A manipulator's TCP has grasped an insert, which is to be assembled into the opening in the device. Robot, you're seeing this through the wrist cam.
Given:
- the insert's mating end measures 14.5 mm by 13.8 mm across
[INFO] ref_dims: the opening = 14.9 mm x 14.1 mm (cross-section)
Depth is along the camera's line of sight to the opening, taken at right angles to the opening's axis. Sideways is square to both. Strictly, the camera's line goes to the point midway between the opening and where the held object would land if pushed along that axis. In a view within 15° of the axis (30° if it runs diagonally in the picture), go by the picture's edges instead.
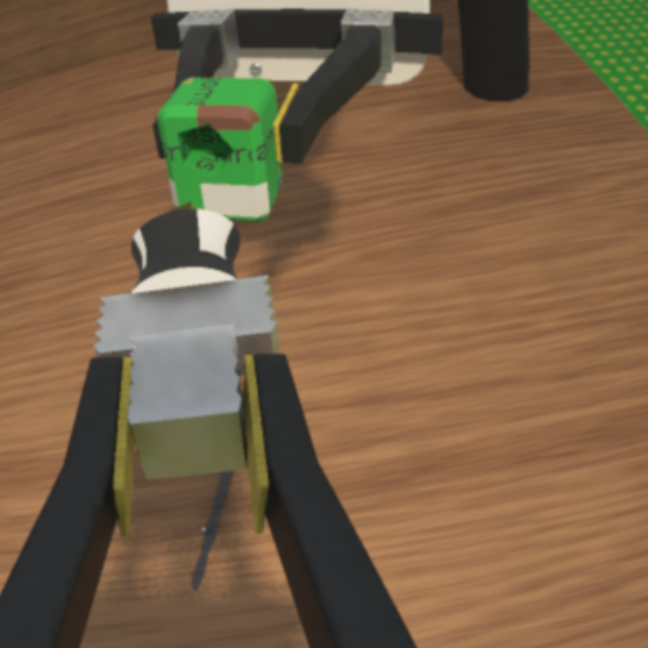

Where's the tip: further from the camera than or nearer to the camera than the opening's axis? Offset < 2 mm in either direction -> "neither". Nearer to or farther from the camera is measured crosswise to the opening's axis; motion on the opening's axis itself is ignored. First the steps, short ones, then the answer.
Tip at [185, 222], opening at [204, 149]
Gap along the axis ≈ 20.3 mm
Pushed straight in, it lands at [209, 178]
Its miss has a component of 22.0 px further from the camera
Scale that way ≈ 3.25 px/mm
Offset = 22.0 / 3.25 = 6.8 mm
Final answer: further

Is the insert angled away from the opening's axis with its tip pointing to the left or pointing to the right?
left

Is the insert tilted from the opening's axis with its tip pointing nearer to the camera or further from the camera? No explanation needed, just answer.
further

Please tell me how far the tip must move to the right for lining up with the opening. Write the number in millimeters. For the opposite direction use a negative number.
-4.9

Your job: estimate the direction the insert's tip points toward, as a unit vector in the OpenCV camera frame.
[0.00, -0.68, 0.73]

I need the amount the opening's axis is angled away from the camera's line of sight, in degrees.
34

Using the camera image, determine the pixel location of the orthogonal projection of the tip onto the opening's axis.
[178, 192]
